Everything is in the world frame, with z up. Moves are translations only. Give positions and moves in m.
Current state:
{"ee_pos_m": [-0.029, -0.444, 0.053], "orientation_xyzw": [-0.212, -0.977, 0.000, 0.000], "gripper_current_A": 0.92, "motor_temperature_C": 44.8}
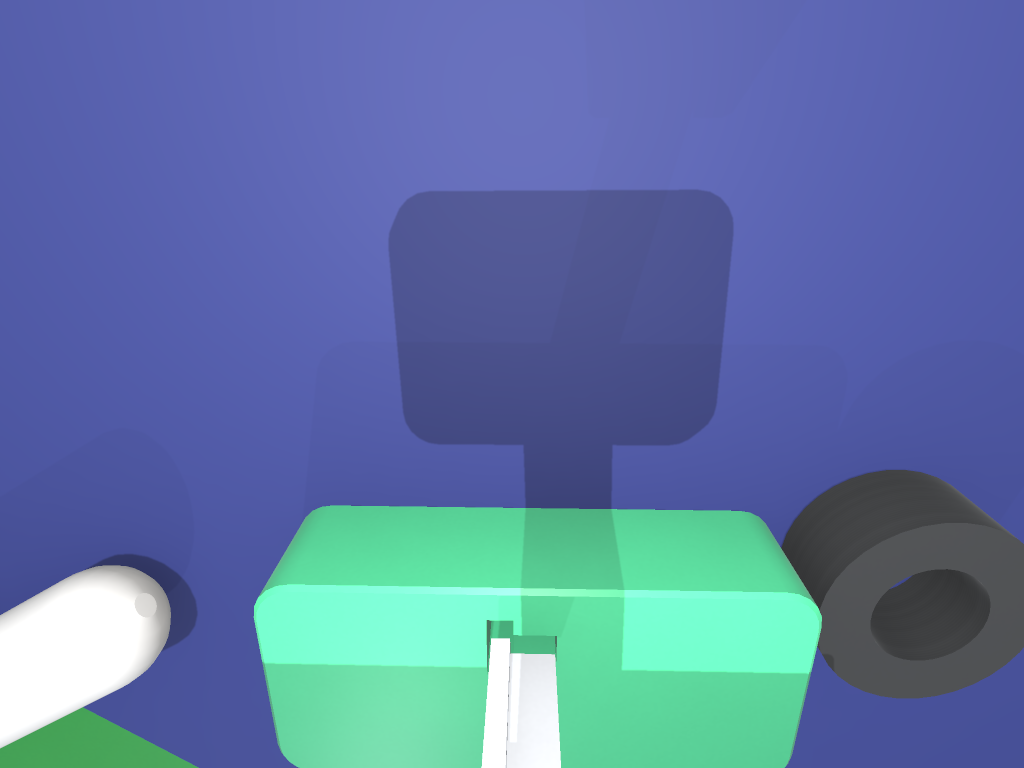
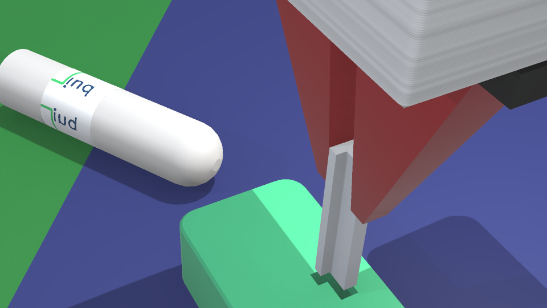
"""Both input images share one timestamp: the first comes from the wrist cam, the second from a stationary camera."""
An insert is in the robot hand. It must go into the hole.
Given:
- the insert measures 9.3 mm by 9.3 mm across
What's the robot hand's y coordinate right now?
-0.444 m
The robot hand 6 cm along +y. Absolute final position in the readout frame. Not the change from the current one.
[-0.029, -0.384, 0.053]
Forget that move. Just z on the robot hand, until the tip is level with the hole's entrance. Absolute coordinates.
[-0.029, -0.444, 0.050]
